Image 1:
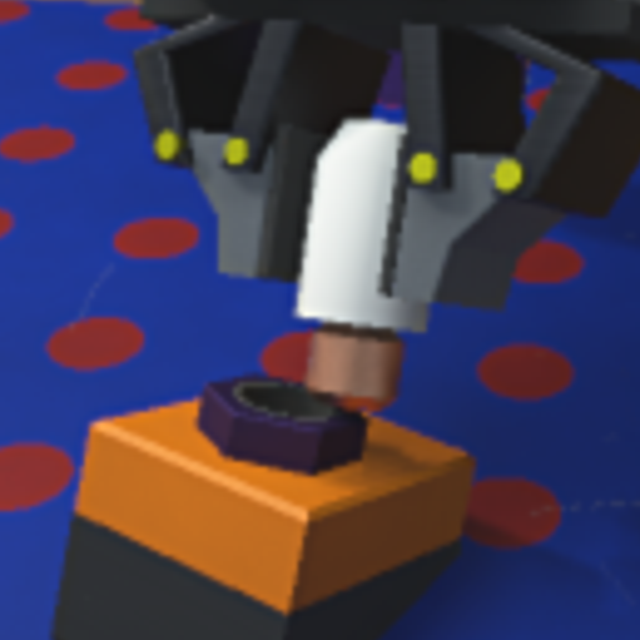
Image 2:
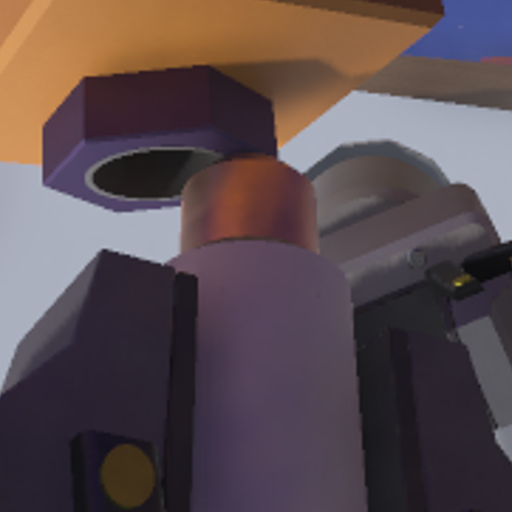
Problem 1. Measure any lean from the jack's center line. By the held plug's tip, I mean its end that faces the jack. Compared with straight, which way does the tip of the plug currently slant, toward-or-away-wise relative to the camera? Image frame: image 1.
Toward the camera
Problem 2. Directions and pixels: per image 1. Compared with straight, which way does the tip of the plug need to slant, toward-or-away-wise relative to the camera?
Away from the camera
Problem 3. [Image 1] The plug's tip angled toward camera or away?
toward
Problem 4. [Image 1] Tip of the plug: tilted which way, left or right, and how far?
3.6° to the right
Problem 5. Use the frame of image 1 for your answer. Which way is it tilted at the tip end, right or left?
right
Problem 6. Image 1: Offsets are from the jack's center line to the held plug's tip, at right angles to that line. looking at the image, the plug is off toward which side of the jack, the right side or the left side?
the right side
